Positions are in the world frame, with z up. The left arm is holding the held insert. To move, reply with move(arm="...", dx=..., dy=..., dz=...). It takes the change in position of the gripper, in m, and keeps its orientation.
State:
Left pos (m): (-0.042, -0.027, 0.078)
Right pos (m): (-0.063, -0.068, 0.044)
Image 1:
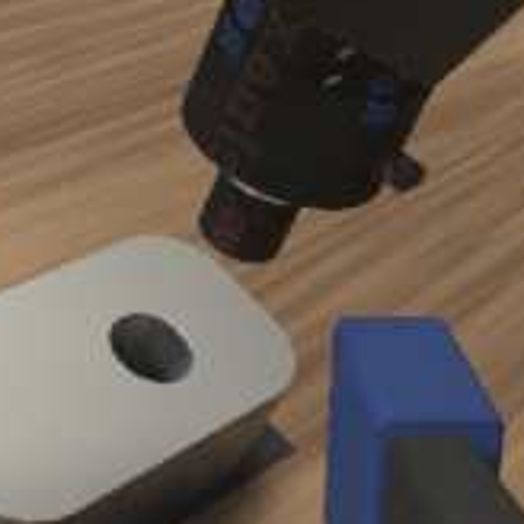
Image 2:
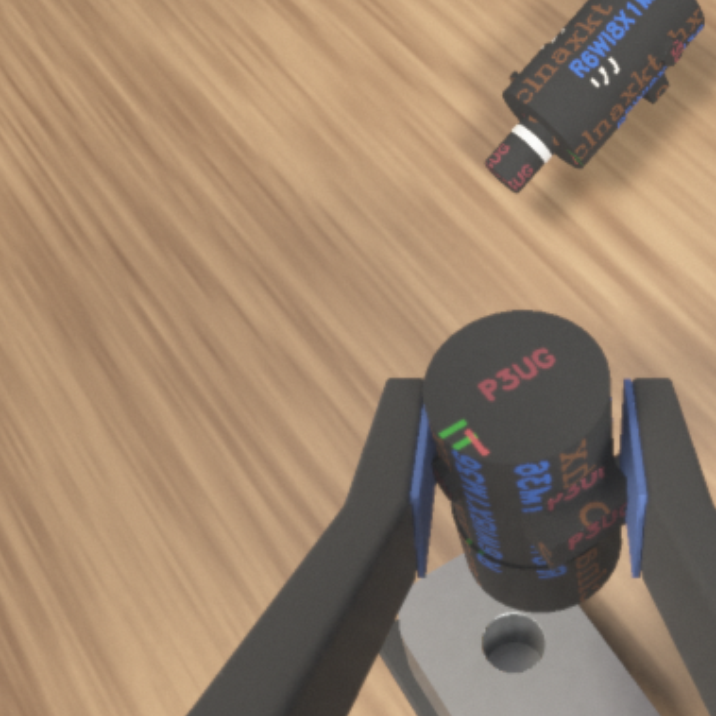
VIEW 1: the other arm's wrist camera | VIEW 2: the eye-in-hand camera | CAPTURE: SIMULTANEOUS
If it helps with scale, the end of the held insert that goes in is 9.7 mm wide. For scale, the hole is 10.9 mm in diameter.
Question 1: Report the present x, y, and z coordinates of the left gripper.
(-0.042, -0.027, 0.078)
